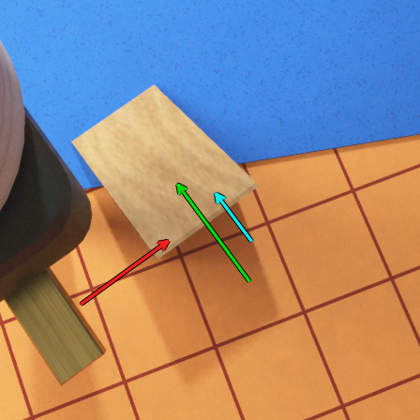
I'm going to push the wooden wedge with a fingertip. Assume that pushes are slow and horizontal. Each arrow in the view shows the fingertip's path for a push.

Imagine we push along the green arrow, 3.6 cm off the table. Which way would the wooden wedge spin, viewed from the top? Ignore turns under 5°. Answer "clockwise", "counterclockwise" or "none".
none
